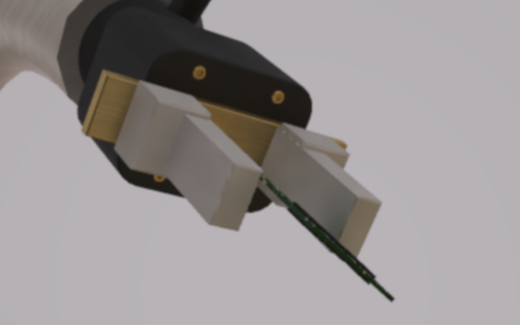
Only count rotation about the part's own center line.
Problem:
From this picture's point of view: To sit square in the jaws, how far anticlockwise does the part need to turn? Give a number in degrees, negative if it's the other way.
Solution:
24
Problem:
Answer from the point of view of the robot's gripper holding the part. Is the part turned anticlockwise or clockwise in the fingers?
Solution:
Anticlockwise
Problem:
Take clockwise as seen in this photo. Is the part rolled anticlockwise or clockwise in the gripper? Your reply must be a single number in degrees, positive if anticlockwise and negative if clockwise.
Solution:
-24
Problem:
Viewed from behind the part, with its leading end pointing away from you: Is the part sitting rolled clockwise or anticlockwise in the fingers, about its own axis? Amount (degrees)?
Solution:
Anticlockwise, 24°
